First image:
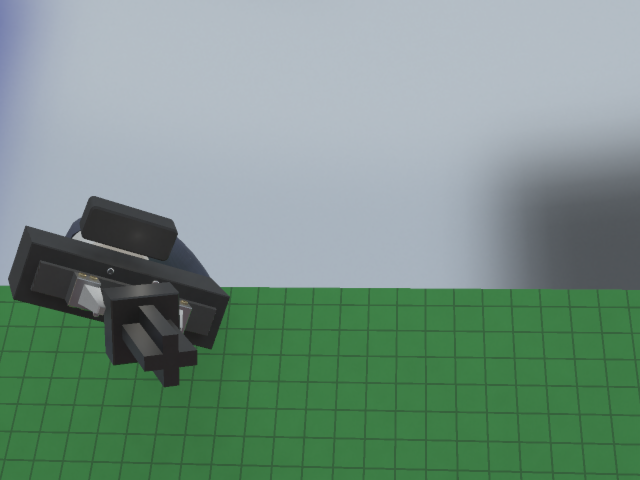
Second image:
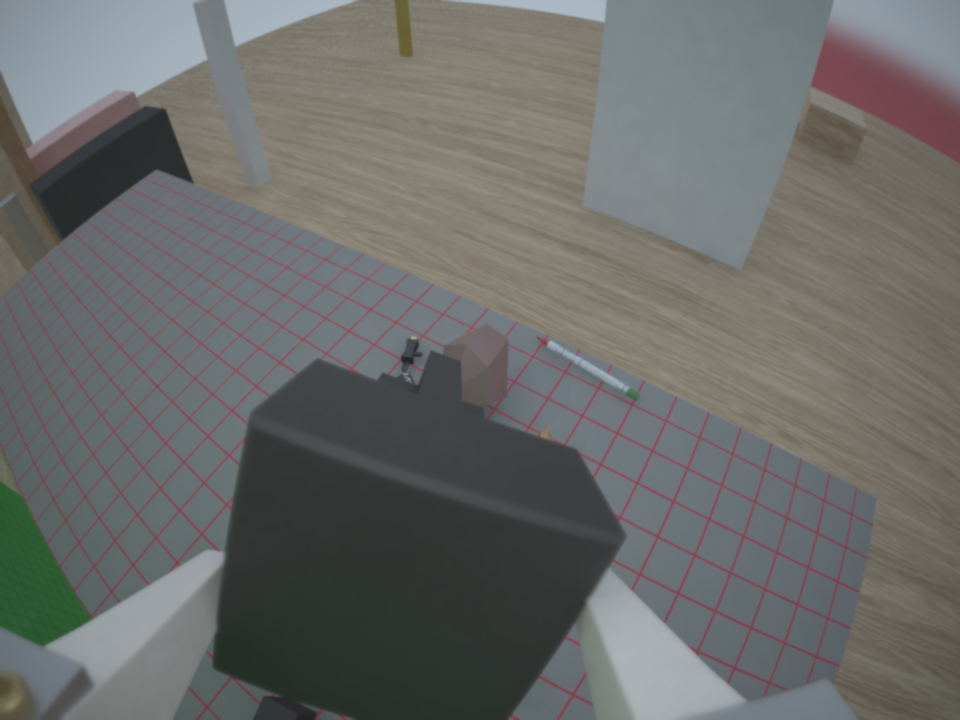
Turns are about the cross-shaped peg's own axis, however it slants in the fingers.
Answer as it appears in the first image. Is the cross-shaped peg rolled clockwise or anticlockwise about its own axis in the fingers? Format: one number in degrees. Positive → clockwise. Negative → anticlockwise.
-21

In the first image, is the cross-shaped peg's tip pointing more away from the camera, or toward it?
toward

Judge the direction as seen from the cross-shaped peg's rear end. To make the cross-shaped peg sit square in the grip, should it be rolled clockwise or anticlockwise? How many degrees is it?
anticlockwise, 21 degrees

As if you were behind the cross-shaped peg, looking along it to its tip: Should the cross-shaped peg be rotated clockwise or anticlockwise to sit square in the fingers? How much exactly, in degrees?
anticlockwise, 21 degrees

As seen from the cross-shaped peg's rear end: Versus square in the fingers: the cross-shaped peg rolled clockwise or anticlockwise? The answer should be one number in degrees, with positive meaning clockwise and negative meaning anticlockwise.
21
